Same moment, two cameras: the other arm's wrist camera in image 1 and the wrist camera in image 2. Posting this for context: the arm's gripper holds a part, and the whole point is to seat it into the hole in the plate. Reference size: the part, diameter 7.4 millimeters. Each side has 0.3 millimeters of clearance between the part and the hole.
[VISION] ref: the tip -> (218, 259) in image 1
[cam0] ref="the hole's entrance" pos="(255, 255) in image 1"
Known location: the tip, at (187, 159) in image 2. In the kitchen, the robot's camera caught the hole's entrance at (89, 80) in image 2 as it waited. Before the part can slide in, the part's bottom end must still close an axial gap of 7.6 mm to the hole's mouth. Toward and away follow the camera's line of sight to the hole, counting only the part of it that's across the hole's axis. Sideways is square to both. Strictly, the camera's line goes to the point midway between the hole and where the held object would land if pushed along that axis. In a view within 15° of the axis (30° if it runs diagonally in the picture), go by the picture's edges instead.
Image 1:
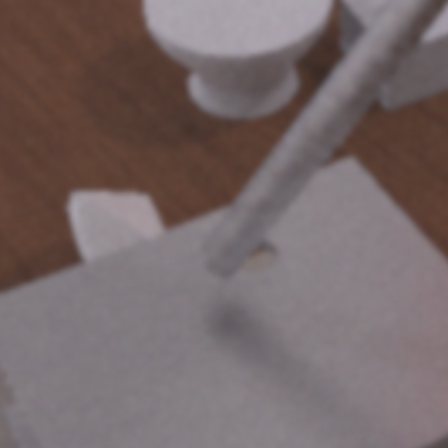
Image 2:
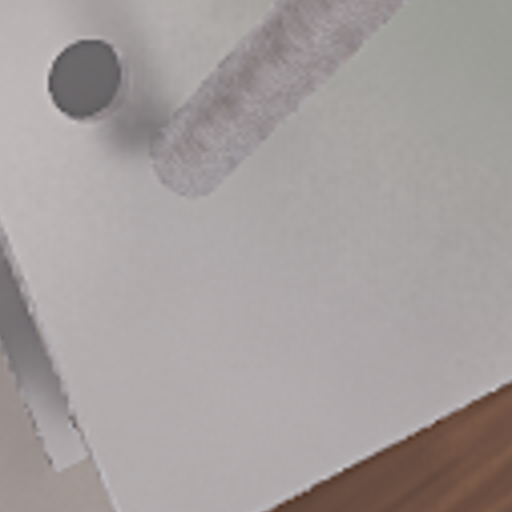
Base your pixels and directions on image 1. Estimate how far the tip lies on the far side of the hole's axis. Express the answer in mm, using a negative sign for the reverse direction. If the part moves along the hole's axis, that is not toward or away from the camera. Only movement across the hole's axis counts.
-7.4
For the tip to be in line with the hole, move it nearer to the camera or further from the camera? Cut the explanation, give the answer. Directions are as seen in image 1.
Further
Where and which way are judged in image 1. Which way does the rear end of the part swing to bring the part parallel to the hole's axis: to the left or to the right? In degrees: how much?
32 deg left
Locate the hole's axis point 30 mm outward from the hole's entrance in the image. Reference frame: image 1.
(245, 126)
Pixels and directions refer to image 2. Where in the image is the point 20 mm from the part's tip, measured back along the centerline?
(266, 77)
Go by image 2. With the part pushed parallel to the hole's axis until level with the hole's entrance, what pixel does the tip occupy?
(160, 143)
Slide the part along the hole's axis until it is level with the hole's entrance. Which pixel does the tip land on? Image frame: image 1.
(221, 289)
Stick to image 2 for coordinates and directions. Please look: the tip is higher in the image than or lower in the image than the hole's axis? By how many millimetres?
1.8 mm lower
